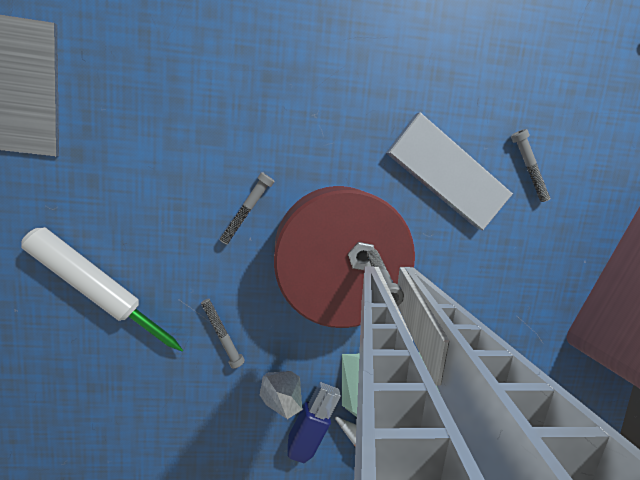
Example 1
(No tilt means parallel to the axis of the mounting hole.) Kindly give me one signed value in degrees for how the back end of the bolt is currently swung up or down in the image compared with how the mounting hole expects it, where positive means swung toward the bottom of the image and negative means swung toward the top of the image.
+9°
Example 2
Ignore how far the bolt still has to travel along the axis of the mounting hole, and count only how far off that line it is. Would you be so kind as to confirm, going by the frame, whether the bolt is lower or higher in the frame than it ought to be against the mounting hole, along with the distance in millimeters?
Higher, 2.5 mm
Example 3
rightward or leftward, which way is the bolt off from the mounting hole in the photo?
rightward
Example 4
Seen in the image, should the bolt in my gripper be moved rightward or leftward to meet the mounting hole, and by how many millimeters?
Leftward, 2.9 mm
